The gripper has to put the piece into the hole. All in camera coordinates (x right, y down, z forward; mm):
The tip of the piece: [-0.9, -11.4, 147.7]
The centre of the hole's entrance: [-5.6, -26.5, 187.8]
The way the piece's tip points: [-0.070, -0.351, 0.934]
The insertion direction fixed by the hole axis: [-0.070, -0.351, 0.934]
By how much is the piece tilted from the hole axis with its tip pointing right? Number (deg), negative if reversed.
0

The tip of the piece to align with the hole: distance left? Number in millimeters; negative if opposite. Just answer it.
1.7

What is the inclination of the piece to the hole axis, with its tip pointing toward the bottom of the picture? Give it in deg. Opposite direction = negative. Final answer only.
0
